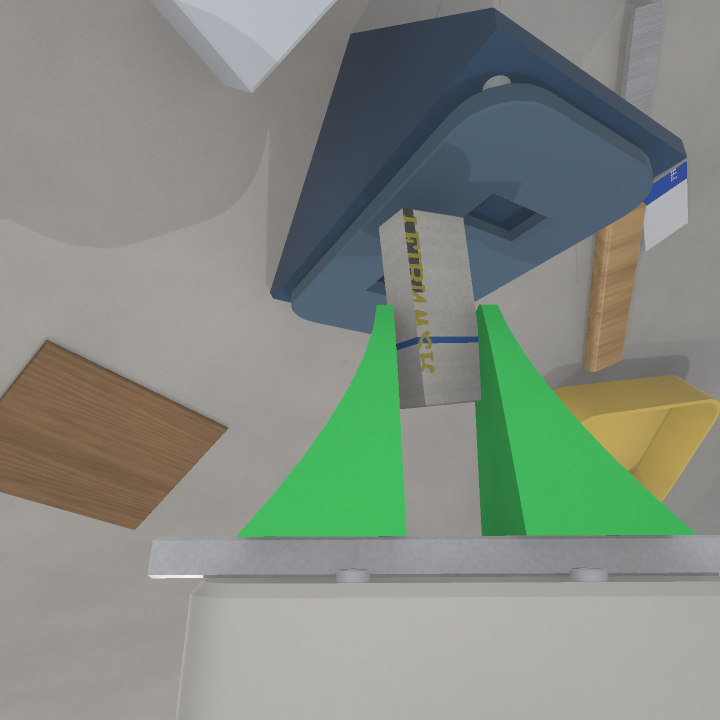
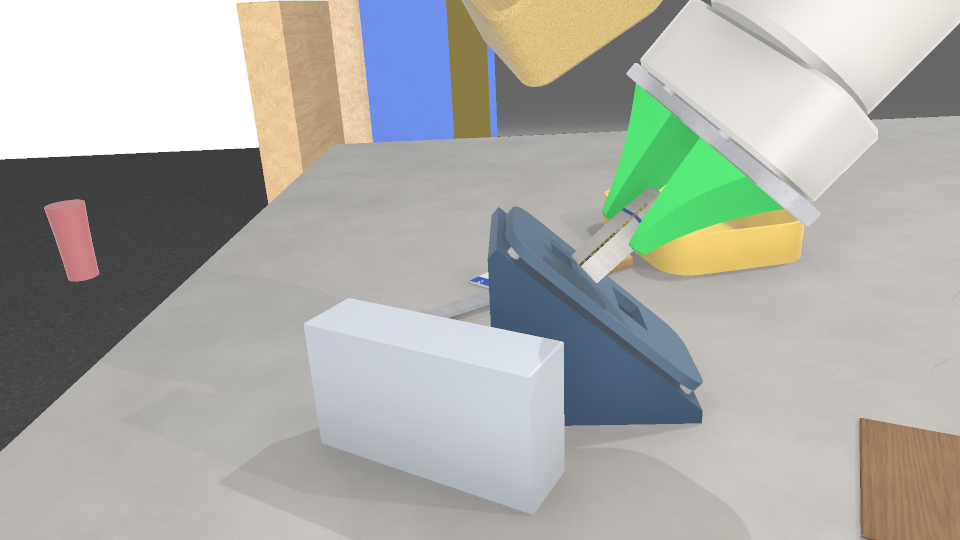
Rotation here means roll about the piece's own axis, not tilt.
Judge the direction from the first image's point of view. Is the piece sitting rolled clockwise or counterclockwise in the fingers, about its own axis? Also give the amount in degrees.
28 degrees clockwise
